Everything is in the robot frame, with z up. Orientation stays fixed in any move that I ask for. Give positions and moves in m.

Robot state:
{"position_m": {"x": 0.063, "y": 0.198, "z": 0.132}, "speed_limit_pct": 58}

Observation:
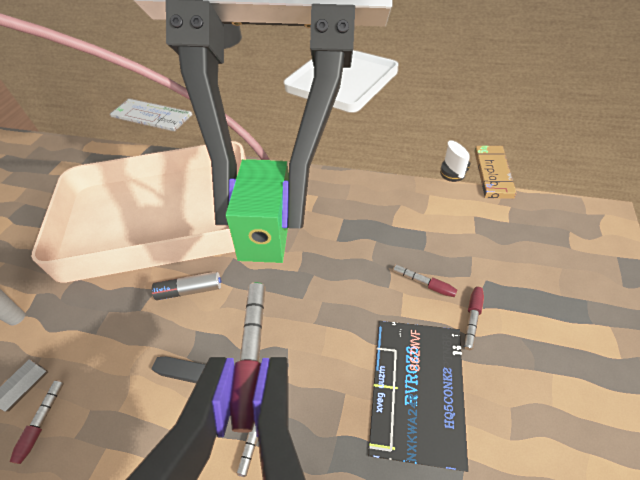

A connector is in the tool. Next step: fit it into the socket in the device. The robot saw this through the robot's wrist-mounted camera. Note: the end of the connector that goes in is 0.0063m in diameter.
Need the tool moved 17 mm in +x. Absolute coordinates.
{"x": 0.080, "y": 0.198, "z": 0.132}
